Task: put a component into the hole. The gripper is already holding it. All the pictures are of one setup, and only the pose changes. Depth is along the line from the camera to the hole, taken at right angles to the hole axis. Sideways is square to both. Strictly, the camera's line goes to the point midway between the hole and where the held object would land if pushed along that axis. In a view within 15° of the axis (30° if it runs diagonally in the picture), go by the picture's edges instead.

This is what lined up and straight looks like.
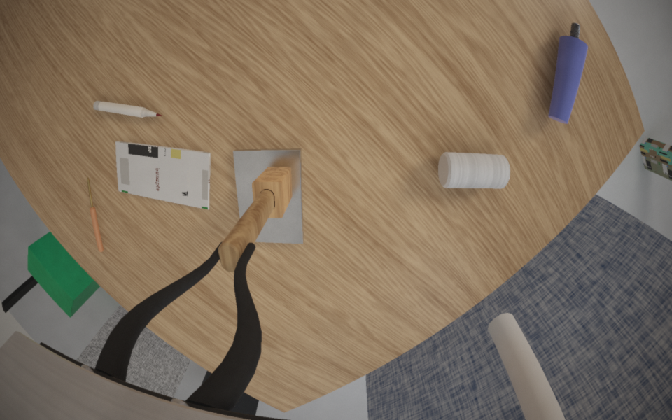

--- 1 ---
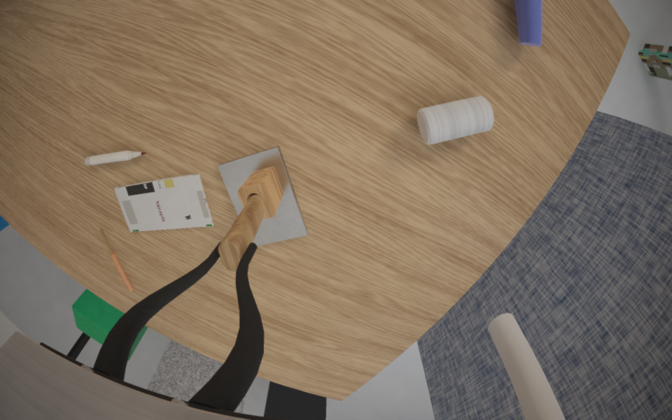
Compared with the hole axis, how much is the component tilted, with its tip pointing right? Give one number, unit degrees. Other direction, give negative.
0
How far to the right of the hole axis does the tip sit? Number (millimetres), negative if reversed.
2
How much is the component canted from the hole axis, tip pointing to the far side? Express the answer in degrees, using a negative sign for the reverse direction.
9
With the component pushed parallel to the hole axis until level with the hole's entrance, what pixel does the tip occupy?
[259, 202]

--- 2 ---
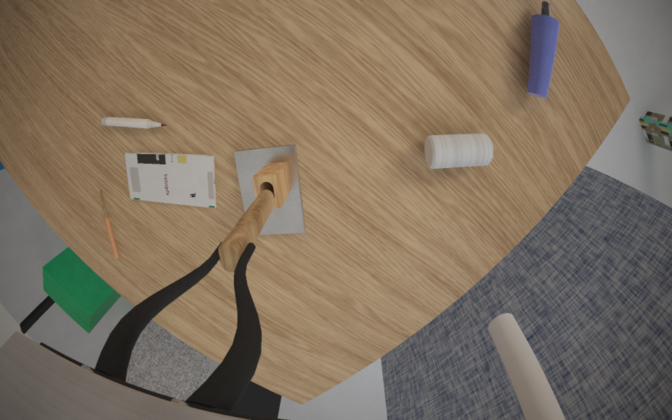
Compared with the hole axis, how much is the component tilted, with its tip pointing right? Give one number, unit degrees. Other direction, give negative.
0
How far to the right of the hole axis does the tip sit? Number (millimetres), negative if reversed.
6
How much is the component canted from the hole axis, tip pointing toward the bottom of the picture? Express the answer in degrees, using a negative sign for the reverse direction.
0
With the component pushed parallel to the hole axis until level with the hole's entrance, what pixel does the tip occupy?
[274, 190]

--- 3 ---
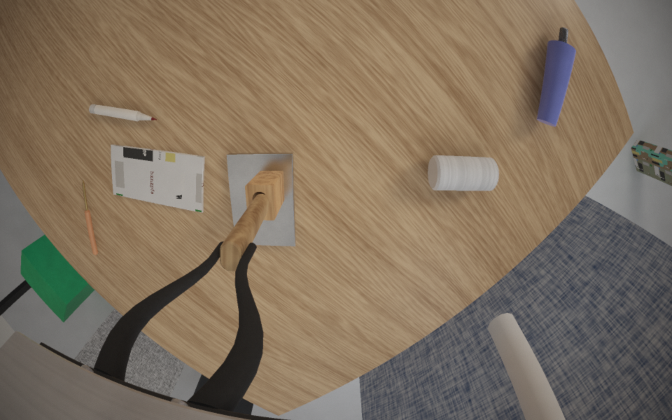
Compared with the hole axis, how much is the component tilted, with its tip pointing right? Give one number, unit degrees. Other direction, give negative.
-2
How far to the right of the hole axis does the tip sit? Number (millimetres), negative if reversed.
2
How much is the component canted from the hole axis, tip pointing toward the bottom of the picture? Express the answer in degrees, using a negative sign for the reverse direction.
2
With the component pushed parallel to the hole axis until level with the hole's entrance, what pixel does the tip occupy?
[262, 203]

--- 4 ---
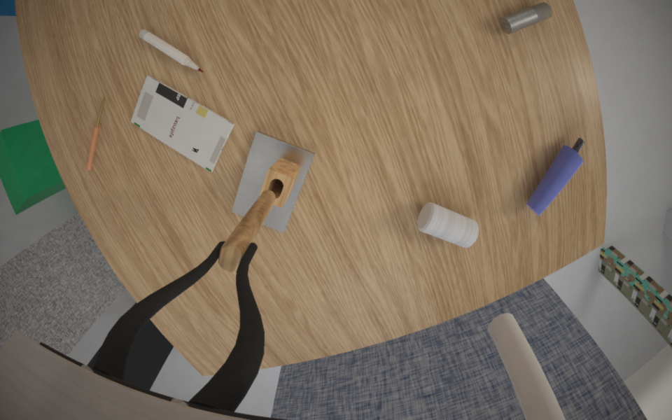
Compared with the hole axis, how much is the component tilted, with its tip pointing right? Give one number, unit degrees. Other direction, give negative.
0
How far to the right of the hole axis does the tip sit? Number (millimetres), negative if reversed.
0
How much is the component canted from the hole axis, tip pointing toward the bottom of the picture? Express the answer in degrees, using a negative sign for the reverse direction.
0
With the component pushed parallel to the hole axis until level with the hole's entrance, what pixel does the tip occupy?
[275, 188]

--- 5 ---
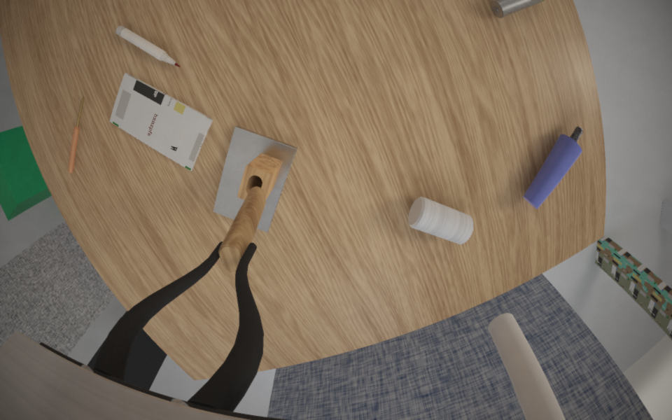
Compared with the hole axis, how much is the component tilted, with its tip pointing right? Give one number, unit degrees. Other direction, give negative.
-4
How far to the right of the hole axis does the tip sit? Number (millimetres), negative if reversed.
6
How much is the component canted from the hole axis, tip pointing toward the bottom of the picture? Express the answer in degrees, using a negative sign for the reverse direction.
-2
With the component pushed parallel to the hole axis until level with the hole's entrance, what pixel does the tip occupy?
[261, 191]

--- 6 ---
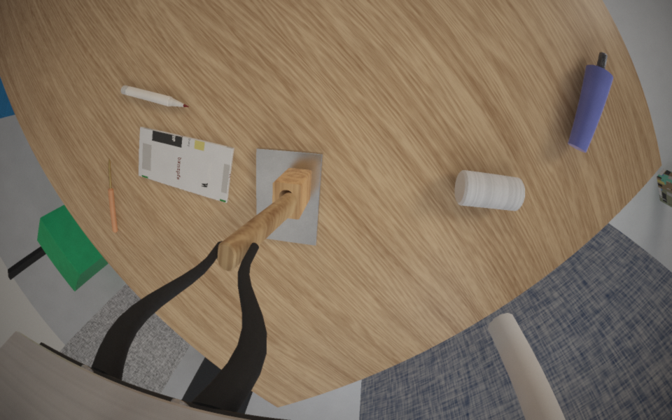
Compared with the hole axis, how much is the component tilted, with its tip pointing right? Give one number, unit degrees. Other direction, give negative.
9
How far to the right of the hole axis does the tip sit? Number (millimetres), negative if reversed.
5
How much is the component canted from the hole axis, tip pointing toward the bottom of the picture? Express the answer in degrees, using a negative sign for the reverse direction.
1
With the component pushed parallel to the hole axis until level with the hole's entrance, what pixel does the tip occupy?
[292, 199]

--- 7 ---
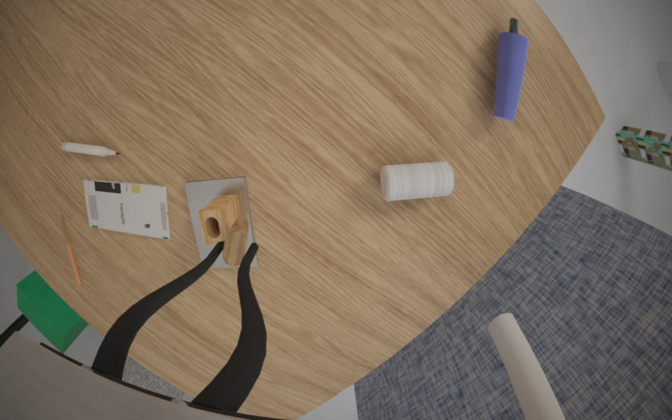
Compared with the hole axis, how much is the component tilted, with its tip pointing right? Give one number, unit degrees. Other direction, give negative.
-14
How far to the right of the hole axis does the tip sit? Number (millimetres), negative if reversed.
25
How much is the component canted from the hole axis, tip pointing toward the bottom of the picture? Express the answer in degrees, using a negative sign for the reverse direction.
13
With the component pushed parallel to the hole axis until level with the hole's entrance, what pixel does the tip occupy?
[242, 225]
